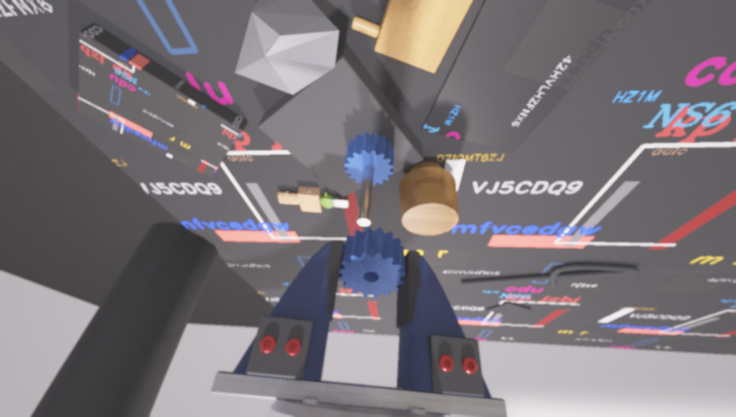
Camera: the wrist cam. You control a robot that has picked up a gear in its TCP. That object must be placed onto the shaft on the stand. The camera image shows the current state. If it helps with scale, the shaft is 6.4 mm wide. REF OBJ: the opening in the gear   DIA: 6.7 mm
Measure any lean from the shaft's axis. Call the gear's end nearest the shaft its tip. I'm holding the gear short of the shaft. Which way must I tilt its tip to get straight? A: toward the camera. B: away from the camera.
A
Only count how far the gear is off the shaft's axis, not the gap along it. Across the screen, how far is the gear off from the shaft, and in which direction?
5.8 mm to the right
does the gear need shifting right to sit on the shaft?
no
